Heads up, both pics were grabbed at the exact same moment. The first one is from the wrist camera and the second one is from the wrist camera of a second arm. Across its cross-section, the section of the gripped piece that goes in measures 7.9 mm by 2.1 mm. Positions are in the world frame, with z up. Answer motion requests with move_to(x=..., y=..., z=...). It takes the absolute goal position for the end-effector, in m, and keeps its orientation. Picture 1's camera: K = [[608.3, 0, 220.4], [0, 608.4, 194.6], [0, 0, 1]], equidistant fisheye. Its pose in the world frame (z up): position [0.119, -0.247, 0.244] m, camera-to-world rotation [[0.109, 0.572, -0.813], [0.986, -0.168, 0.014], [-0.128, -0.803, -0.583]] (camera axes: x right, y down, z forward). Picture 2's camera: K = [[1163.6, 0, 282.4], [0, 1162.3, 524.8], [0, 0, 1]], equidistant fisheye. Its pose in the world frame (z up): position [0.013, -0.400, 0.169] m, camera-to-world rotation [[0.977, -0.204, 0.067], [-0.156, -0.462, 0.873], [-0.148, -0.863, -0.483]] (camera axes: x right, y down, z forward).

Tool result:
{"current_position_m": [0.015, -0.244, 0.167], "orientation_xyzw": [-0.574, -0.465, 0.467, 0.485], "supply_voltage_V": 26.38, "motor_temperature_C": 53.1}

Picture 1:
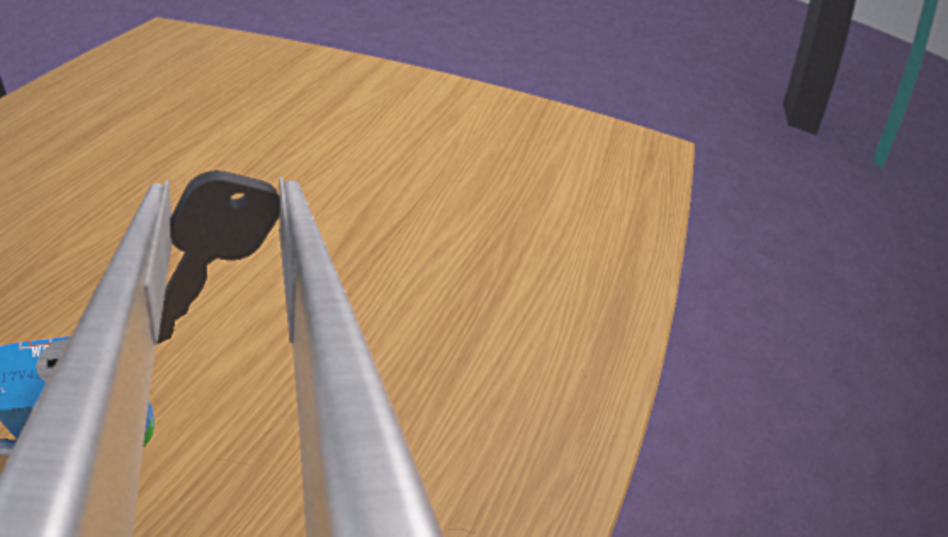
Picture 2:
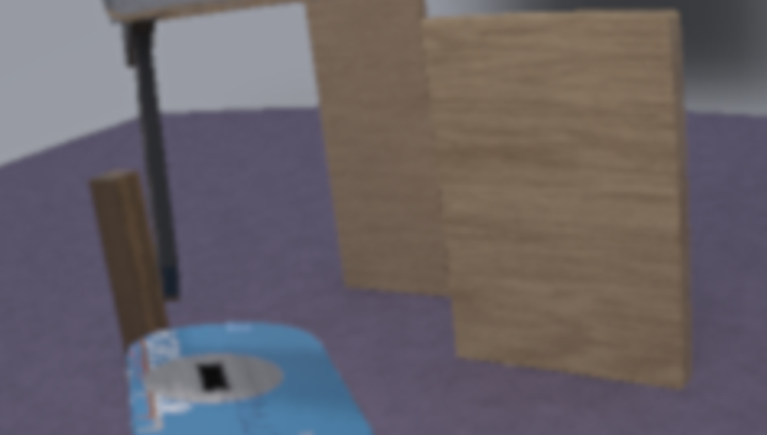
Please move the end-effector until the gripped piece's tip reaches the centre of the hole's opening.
move_to(x=0.017, y=-0.269, z=0.166)
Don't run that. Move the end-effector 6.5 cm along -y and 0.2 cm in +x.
move_to(x=0.017, y=-0.309, z=0.167)
